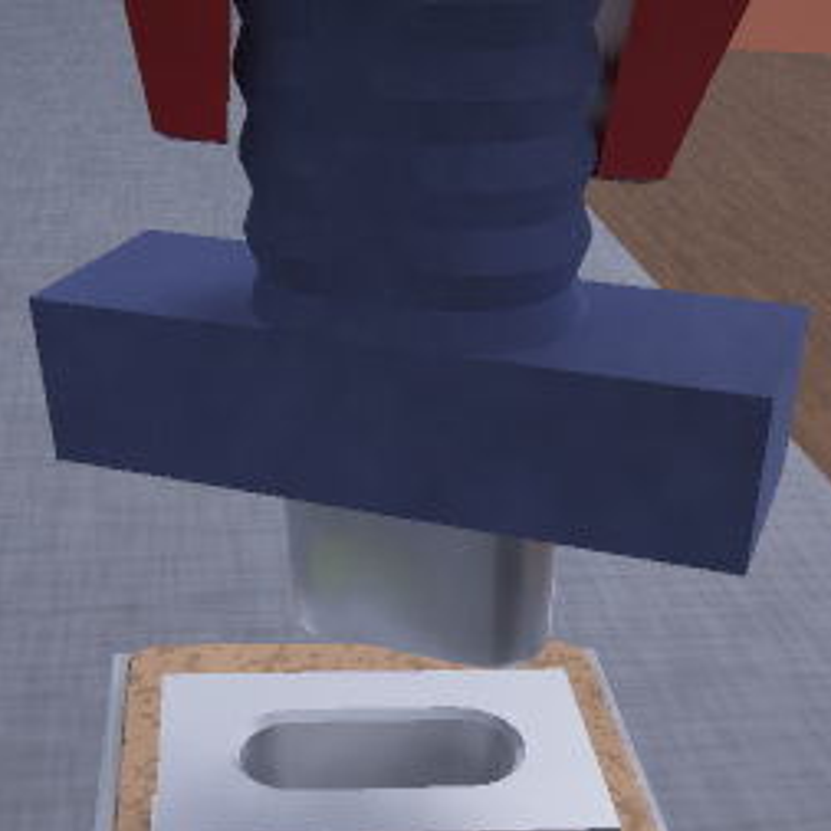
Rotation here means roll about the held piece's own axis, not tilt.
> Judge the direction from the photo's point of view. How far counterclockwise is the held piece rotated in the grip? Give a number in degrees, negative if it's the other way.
-27
